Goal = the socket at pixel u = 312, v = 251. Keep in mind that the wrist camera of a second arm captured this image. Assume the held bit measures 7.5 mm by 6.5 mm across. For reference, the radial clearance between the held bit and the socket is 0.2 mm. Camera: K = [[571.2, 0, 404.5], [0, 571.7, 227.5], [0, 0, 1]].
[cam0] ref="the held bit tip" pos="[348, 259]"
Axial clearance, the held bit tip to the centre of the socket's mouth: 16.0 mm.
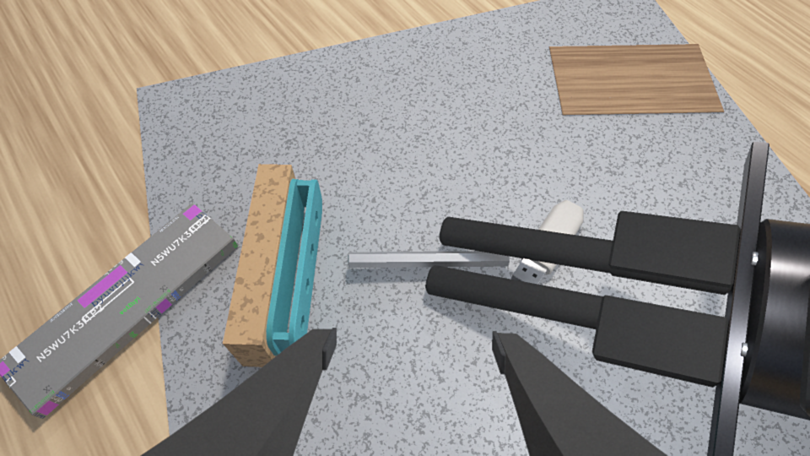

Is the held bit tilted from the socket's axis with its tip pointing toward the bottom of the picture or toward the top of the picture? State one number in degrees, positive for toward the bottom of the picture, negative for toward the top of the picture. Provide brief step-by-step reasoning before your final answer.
Tip at [348, 259]
50 mm back along its center line: [456, 259]
If it were straight, that would be at [456, 263]
The difference has a component of 4.1 px toward the top of the picture
At about 2.17 px/mm, that's 4.1 / 2.17 = 1.9 mm
Its rear end leans asin(1.9 / 50) = 2° that way, so its tip points toward the bottom of the picture
Answer: 2

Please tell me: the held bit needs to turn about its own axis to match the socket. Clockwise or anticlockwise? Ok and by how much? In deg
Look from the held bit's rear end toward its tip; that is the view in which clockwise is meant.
Unclear from this view: probably between 20 deg clockwise and 9 deg anticlockwise. A closer look or another angle would help.
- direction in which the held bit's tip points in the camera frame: [-1.00, 0.01, -0.02]
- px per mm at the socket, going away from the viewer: 0.4
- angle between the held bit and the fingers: 28 deg
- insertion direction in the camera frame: [-1.00, -0.03, 0.02]
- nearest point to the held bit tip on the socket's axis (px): [347, 252]
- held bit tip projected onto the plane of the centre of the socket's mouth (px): [313, 258]
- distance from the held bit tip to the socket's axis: 6.1 mm
